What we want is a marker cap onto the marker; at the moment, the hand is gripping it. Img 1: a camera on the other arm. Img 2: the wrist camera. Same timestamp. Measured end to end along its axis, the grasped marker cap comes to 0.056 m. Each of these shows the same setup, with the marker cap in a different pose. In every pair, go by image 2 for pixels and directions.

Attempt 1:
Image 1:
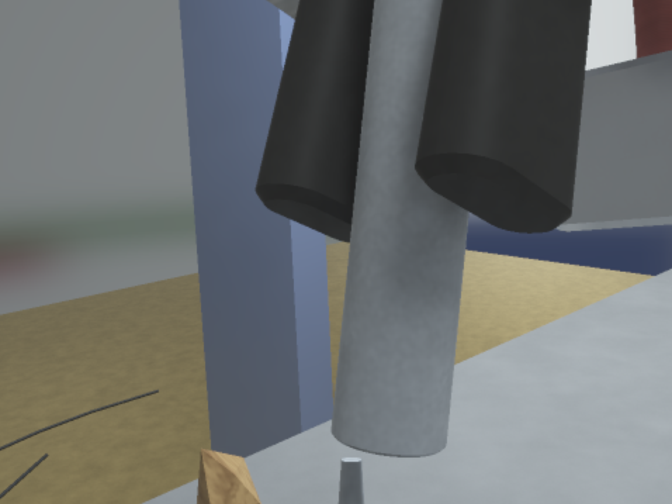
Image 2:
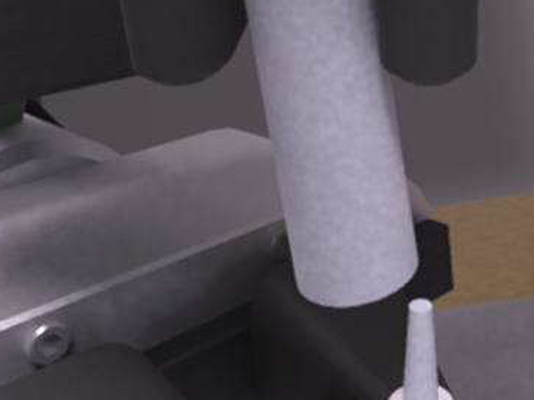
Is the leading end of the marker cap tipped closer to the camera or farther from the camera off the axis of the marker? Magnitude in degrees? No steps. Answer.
0°

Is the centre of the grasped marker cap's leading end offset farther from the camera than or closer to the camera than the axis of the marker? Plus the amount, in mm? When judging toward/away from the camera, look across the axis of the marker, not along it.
farther, 1 mm
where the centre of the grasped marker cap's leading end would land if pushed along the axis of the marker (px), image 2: (359, 301)

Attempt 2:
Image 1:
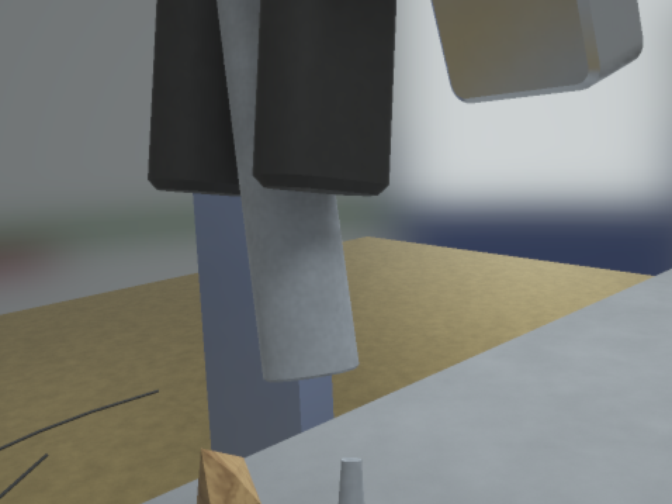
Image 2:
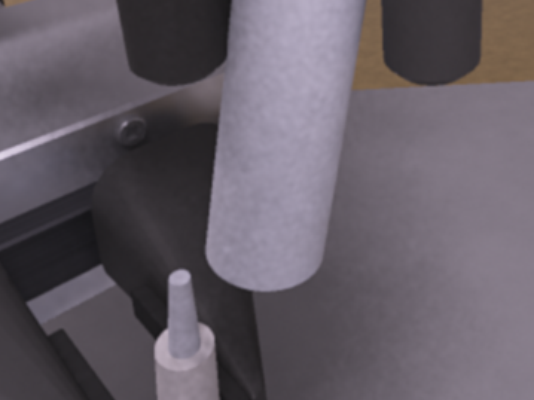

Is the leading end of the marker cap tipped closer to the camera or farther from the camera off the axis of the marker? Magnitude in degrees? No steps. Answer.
closer, 4°

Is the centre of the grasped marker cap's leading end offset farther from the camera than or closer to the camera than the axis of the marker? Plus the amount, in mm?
closer, 5 mm
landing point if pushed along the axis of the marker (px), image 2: (265, 306)

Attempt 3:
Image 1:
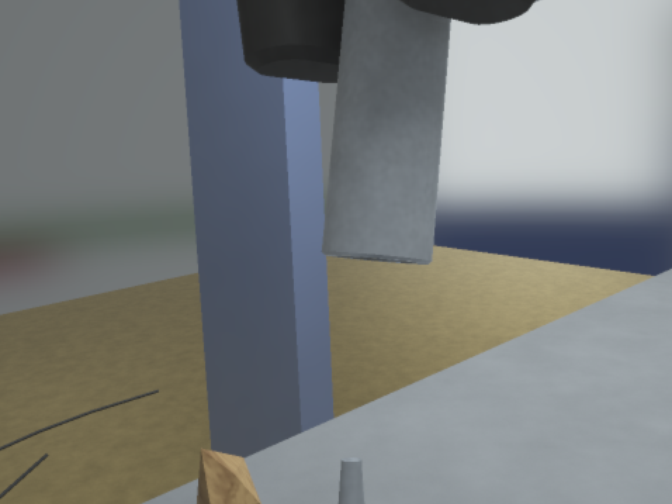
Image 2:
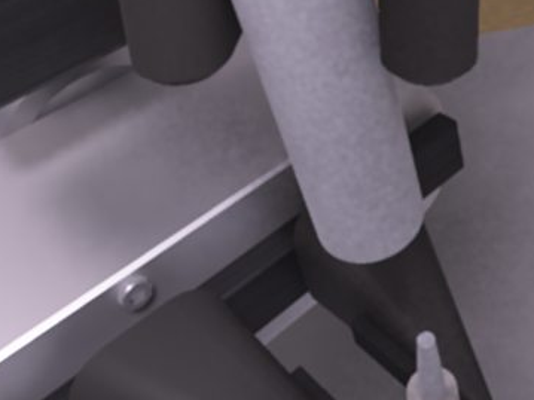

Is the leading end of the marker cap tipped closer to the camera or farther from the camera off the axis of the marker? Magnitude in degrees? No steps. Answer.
farther, 2°

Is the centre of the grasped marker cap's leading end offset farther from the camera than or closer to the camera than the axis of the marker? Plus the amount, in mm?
farther, 1 mm
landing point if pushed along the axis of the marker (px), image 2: (390, 336)

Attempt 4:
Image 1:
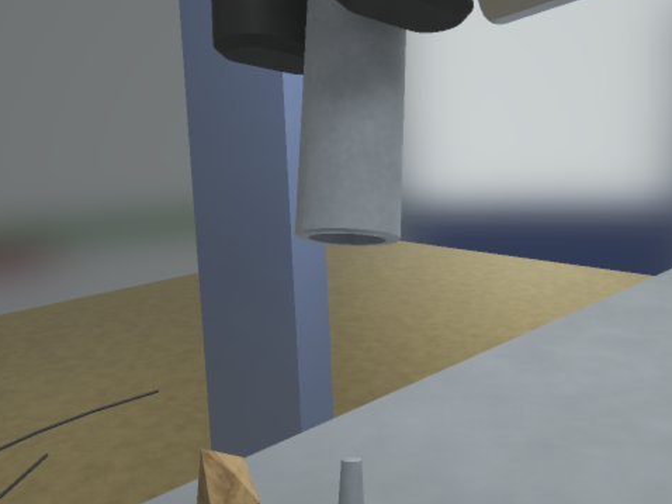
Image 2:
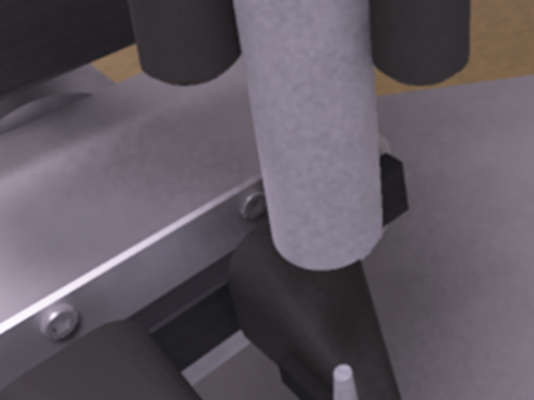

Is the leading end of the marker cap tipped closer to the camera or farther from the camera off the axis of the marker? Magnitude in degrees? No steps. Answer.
farther, 4°

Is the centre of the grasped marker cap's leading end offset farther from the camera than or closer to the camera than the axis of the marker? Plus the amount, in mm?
farther, 1 mm
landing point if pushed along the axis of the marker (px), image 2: (343, 368)

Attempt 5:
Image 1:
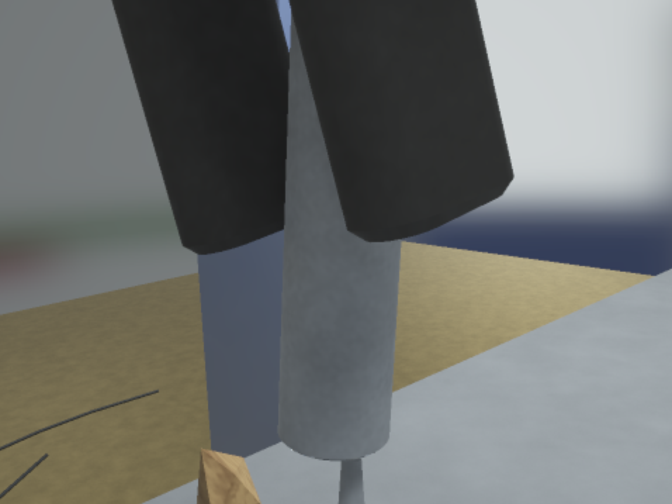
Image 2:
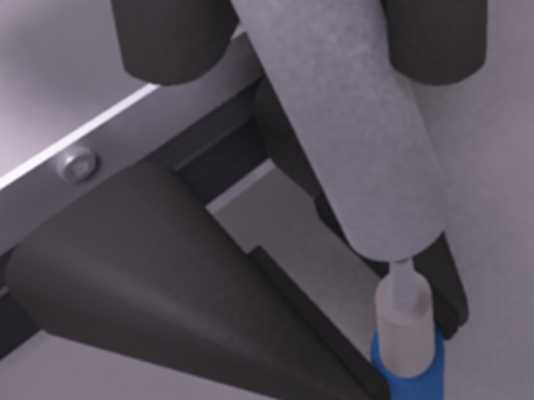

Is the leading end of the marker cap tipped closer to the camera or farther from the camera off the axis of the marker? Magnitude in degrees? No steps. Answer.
closer, 11°

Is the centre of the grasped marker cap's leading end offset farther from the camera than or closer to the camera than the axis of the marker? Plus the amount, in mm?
farther, 3 mm
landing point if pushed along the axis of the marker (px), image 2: (399, 229)

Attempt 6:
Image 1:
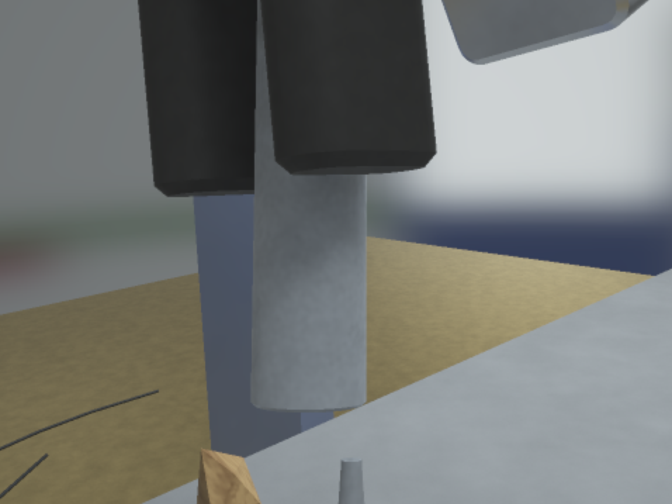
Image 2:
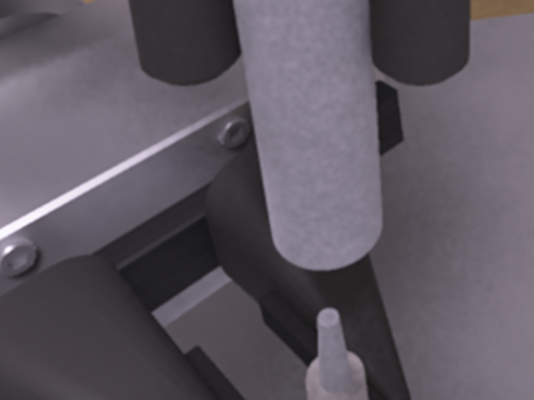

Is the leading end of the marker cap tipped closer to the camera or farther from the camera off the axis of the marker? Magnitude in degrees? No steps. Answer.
0°

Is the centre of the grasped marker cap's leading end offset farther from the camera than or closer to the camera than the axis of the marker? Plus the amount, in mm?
farther, 6 mm
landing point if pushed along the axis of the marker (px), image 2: (332, 265)
